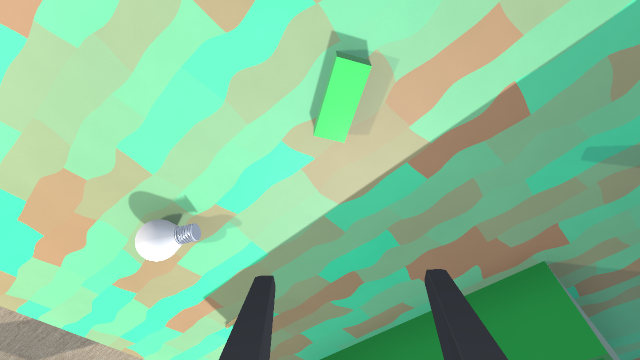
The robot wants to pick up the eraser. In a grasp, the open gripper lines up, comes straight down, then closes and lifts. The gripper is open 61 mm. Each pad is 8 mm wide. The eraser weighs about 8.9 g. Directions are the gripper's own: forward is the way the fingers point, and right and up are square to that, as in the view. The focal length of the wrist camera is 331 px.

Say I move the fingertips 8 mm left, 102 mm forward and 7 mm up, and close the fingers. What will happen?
It slips out as the fingers close.

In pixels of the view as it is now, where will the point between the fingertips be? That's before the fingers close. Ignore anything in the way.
(324, 137)

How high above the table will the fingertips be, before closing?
9 mm
